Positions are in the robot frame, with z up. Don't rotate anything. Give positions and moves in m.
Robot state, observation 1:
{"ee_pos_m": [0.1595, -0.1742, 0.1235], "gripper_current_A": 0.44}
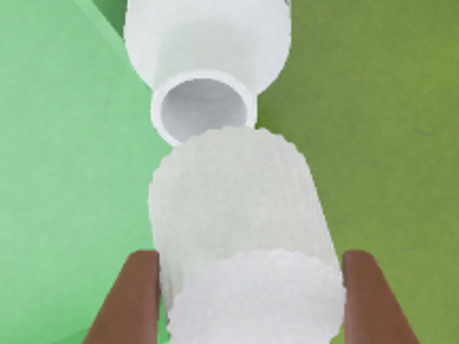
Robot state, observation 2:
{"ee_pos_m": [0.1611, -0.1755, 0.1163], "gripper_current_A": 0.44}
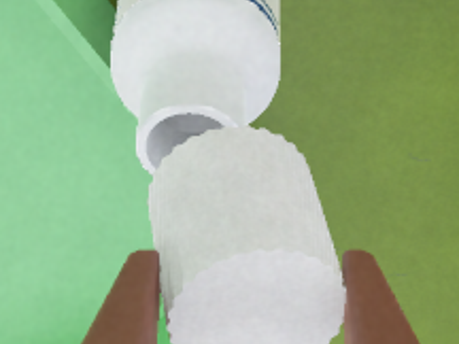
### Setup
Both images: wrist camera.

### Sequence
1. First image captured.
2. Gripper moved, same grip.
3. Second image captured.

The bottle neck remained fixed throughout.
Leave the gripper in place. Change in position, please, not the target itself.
[0.0000, 0.0000, 0.0000]
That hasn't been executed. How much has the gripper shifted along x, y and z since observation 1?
[0.0016, -0.0013, -0.0072]
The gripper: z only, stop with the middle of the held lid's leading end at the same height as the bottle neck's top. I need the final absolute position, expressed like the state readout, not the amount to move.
[0.1611, -0.1755, 0.1020]
